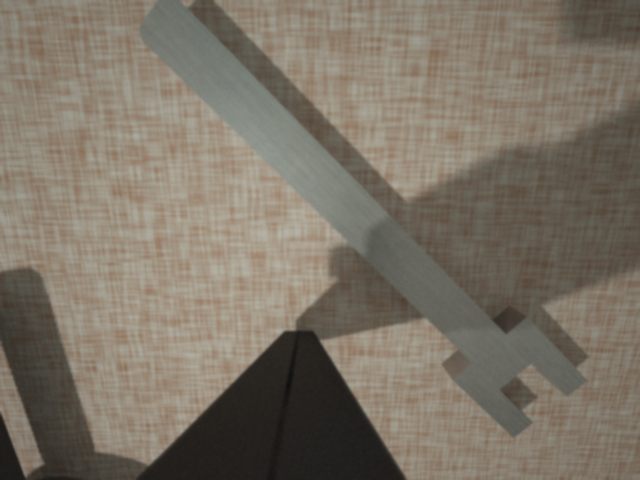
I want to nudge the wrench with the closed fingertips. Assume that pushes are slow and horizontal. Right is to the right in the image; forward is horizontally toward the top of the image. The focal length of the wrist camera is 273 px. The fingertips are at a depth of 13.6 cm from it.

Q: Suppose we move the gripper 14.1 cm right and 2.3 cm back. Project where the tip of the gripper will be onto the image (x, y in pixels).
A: (574, 380)

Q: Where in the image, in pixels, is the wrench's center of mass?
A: (391, 252)

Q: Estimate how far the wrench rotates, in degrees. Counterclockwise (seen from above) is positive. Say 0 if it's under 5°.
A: 21
